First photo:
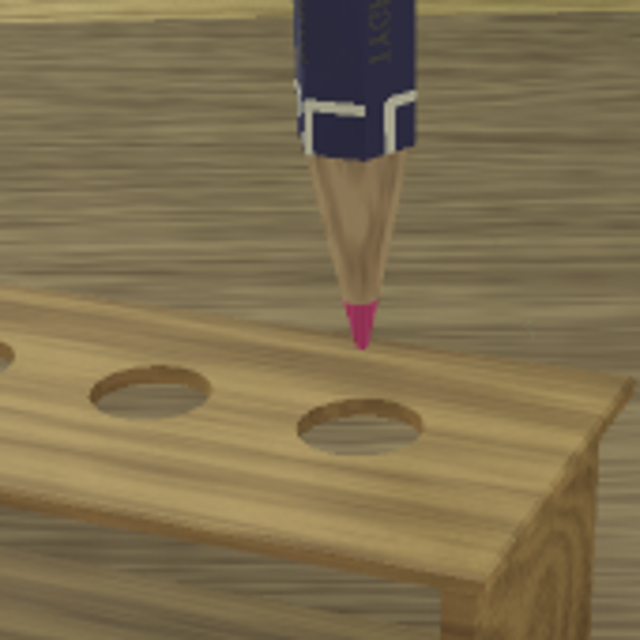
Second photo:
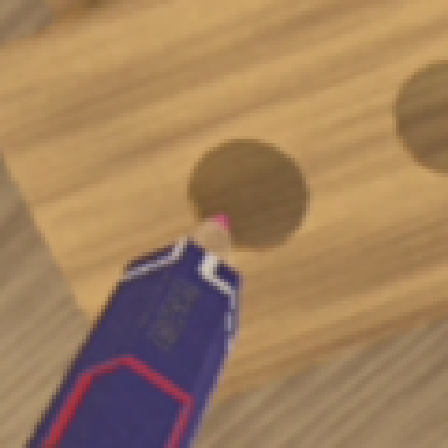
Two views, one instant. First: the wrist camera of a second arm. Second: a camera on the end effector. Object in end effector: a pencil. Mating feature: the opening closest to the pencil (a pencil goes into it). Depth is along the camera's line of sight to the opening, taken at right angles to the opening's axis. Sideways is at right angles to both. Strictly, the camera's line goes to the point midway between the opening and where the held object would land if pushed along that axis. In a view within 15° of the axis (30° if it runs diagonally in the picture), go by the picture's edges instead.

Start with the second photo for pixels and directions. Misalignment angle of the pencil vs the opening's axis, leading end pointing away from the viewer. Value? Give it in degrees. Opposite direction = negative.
1
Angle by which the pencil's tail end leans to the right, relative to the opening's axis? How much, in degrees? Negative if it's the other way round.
0
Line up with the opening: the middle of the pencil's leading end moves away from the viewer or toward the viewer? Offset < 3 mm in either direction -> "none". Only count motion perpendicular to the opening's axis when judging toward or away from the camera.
none
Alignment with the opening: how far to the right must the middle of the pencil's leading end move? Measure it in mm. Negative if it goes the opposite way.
1
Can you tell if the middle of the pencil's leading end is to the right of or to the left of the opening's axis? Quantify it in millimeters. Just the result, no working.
left, 1 mm
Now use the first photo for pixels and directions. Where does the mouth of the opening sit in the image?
(360, 426)
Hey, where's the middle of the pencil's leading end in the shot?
(362, 346)
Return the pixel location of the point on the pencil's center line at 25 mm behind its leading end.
(354, 54)
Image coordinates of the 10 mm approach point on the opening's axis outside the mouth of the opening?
(358, 320)
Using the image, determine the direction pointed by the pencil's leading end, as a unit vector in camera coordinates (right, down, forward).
[0.06, 0.79, 0.62]
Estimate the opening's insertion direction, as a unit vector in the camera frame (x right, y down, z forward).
[0.05, 0.79, 0.61]
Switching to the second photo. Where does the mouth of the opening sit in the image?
(248, 196)
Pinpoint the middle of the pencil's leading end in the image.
(220, 219)
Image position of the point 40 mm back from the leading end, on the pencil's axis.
(128, 410)
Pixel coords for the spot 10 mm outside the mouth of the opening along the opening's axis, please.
(231, 235)
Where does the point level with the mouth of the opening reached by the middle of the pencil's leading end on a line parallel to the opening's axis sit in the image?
(234, 188)
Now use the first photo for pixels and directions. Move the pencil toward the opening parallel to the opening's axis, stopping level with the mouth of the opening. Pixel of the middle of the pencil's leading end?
(363, 433)
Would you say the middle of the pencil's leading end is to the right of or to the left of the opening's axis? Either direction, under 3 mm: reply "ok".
ok
